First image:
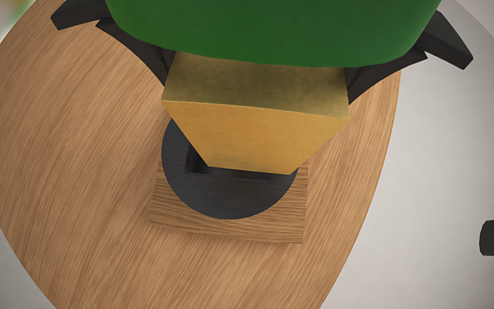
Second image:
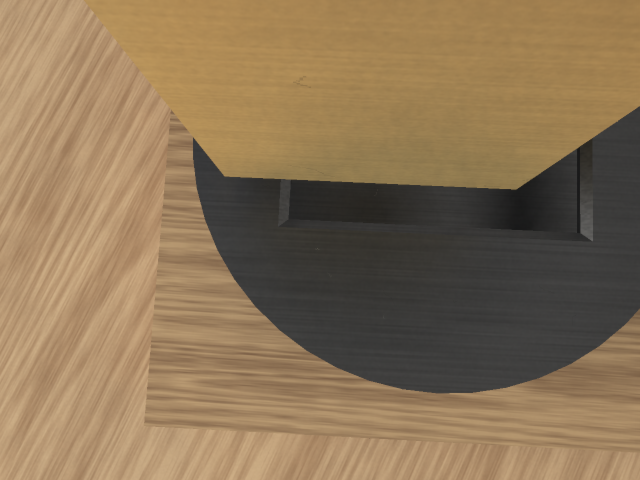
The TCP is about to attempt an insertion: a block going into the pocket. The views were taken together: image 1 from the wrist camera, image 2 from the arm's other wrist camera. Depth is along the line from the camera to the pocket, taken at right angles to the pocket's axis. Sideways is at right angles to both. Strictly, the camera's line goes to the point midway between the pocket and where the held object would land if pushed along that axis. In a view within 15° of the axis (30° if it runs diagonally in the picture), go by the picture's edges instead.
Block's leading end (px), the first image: (251, 145)
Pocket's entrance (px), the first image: (231, 148)
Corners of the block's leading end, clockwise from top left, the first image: (215, 118), (291, 126), (289, 174), (208, 166)
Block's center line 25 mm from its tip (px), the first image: (252, 132)
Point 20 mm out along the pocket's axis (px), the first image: (229, 139)
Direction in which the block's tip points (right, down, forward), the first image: [0.00, 0.28, 0.96]
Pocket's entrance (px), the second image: (437, 127)
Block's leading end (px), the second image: (373, 94)
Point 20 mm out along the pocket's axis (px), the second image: (457, 92)
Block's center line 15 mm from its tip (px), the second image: (379, 60)
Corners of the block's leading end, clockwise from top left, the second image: (237, 3), (517, 14), (516, 189), (224, 176)
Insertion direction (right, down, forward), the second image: [0.01, 0.12, 0.99]
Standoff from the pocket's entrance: 15.1 mm
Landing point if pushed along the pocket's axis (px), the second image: (368, 120)
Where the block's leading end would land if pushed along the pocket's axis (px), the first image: (250, 151)
